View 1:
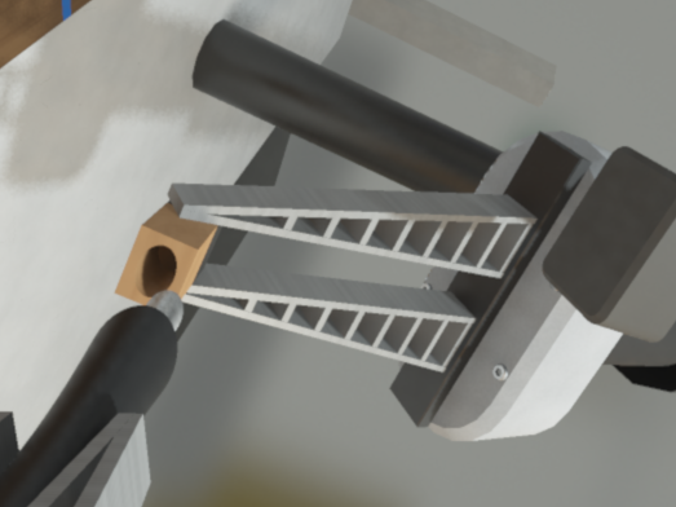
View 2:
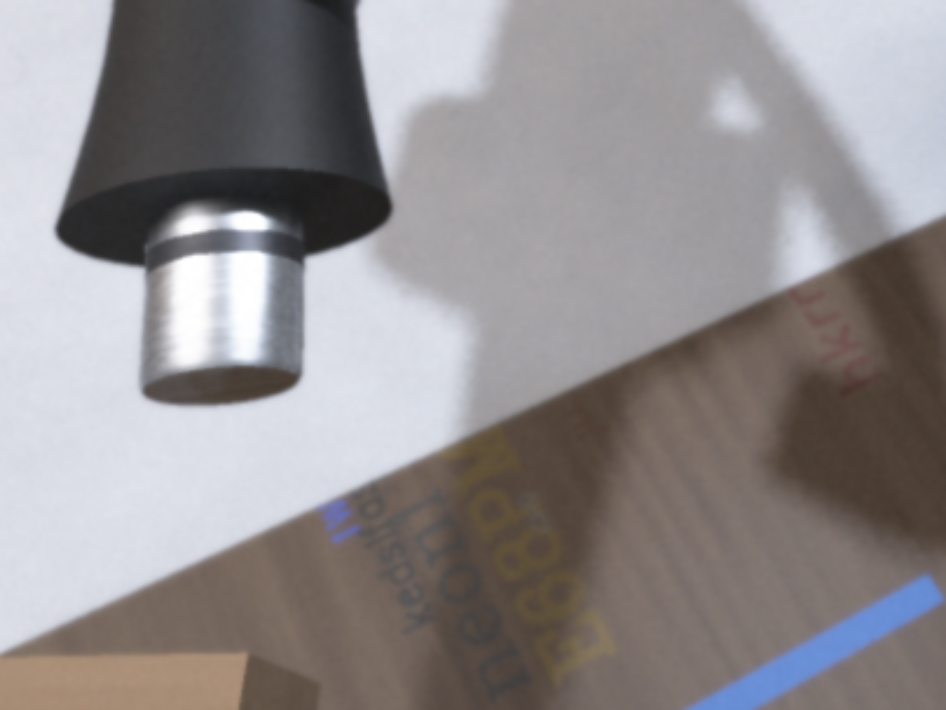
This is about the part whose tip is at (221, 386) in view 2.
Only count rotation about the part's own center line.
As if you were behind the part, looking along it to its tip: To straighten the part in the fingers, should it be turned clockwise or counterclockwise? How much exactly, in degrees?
counterclockwise, 29 degrees
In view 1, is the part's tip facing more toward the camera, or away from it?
away
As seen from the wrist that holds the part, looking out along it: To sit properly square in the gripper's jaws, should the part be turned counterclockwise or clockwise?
counterclockwise
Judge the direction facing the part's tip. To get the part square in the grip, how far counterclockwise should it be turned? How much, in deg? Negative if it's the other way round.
-29
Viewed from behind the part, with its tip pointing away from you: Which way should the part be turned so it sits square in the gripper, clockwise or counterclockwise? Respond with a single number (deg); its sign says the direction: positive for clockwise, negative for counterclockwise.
-29
